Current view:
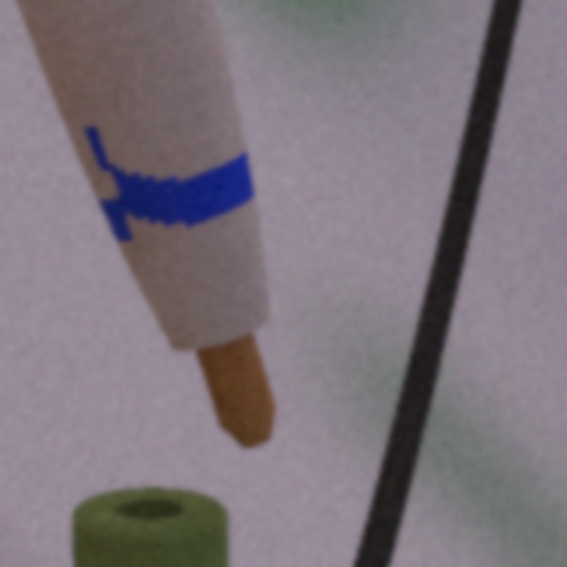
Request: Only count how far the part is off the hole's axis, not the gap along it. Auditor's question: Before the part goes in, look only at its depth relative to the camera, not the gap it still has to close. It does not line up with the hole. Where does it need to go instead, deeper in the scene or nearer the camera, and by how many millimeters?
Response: Nearer the camera, 1 mm
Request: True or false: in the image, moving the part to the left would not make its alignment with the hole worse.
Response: True
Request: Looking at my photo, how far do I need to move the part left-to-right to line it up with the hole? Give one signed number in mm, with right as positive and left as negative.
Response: -6 mm
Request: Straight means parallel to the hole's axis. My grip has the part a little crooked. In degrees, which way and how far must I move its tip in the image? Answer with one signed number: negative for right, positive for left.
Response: 18°
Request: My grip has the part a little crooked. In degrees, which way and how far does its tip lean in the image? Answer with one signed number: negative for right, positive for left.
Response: -18°
